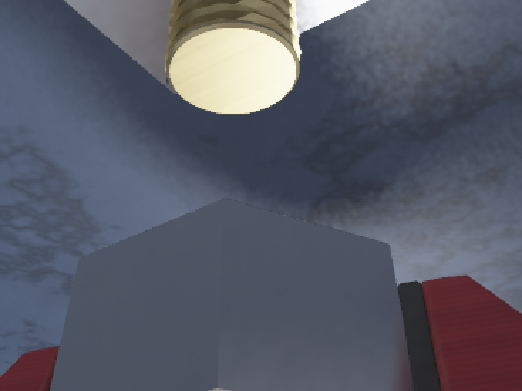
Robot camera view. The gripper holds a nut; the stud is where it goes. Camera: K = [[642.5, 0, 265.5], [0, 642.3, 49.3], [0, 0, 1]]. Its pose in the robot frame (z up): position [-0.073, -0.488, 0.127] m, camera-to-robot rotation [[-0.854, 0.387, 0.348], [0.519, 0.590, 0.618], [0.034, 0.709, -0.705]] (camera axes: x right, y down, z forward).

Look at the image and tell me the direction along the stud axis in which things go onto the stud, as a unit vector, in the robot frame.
[0.00, 0.00, -1.00]
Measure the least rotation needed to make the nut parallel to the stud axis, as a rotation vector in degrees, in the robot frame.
[-3, 1, 0]
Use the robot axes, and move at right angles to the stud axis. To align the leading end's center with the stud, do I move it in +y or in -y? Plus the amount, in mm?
3 mm -y
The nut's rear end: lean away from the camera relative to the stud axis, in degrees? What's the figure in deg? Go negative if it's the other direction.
-3
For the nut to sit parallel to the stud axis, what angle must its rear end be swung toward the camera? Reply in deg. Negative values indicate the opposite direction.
-3
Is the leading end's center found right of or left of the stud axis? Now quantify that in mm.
1 mm right
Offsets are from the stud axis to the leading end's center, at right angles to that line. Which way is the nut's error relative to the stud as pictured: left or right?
Right
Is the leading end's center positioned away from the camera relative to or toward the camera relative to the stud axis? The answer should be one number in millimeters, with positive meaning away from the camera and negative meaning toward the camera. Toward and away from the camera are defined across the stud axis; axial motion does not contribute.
3
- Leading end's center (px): (240, 292)
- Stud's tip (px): (233, 74)
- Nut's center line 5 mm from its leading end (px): (240, 337)
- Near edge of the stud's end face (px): (232, 28)
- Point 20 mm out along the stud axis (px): (232, 195)
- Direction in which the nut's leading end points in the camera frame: [-0.02, -0.67, 0.74]
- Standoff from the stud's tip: 31 mm
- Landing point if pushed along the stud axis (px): (239, 87)
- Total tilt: 3 deg
